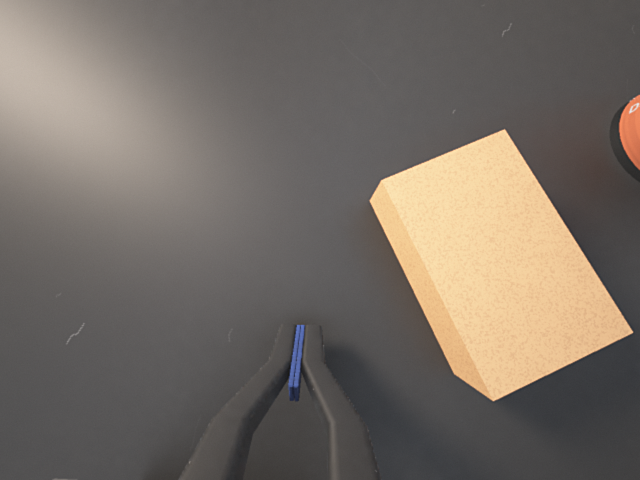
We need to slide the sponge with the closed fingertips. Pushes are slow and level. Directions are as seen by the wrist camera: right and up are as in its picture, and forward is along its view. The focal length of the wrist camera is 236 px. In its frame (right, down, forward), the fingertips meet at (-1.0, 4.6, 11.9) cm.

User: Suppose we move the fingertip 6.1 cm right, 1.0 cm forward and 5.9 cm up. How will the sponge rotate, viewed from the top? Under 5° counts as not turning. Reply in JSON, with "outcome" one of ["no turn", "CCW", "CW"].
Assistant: {"outcome": "CW"}
